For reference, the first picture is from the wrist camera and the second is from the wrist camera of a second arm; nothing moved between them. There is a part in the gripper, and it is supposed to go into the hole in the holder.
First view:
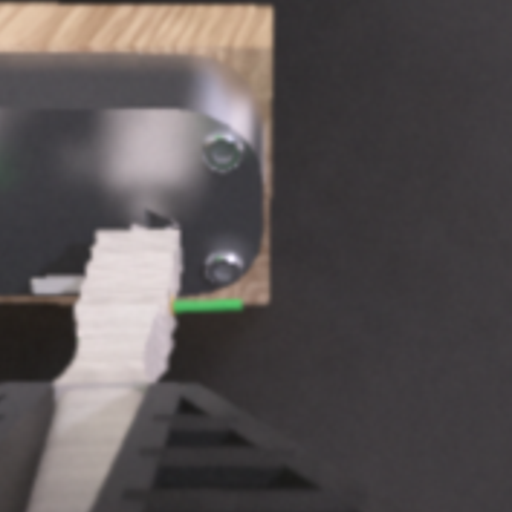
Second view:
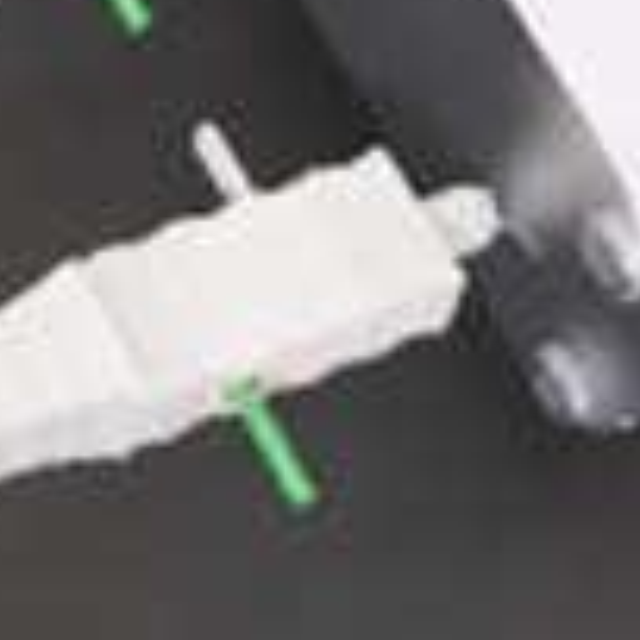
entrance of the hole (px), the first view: x=156, y=224
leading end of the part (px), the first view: x=143, y=232
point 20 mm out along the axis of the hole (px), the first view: x=143, y=311
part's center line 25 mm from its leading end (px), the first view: x=124, y=322
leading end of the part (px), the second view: x=489, y=209
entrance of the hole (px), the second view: x=515, y=219
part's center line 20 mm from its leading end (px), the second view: x=220, y=312
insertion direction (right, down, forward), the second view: [0.90, -0.40, 0.18]
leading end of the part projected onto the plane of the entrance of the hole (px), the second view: x=500, y=204
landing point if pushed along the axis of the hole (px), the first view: x=144, y=229
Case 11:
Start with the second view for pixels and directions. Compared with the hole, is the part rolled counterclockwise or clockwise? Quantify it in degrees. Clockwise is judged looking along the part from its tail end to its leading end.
Unclear from this view: somewhere between 11° clockwise and 17° counterclockwise. I'd look again from closer, or from another side.
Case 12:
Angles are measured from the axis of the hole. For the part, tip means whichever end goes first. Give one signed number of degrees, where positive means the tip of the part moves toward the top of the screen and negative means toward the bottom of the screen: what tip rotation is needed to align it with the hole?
2
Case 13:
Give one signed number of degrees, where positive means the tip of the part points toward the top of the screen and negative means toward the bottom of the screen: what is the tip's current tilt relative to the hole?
-2
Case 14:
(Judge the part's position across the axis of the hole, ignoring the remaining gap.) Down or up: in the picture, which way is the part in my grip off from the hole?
up
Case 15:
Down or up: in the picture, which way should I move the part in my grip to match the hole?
down
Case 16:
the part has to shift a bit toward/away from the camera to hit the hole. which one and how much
toward, 1.4 mm
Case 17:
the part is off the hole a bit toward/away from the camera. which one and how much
away, 1.4 mm
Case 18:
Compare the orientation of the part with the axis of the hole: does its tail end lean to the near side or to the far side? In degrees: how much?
7° to the near side
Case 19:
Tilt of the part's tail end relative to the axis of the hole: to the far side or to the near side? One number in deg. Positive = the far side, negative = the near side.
-7
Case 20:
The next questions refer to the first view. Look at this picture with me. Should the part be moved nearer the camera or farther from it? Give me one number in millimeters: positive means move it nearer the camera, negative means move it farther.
+1.1 mm
